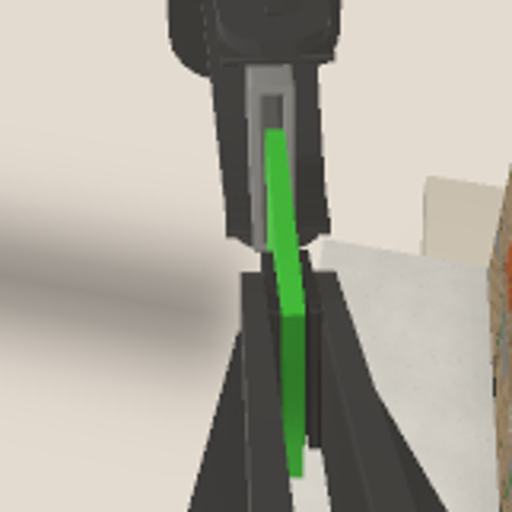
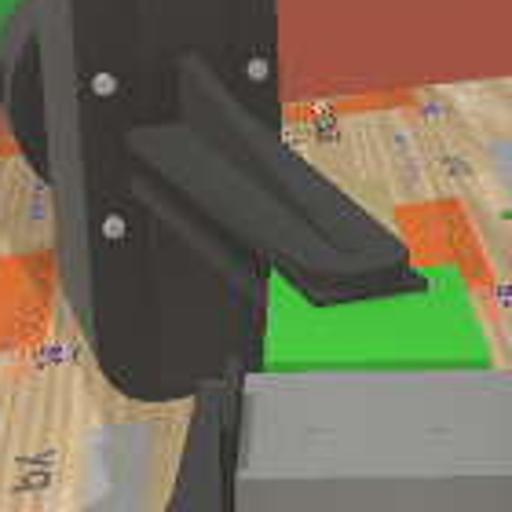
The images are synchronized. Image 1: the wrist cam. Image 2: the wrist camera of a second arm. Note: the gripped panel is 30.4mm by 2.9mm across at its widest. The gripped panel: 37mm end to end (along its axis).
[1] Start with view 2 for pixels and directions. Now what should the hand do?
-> It's lined up and straight, so slide it straight in.
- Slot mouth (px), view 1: (273, 173)
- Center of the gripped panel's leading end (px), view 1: (275, 206)
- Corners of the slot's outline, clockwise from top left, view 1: (262, 96), (282, 95), (283, 244), (264, 244)
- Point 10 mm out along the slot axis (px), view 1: (276, 214)
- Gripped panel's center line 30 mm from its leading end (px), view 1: (289, 357)
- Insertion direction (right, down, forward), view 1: [-0.02, -0.48, 0.88]
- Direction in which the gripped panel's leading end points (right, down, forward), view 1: [-0.02, -0.48, 0.88]
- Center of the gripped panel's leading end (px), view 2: (377, 369)
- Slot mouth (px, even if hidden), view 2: (381, 396)
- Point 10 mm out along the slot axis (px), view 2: (376, 364)
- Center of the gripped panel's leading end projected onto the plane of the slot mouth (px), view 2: (381, 396)
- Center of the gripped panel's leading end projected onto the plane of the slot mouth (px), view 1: (272, 173)
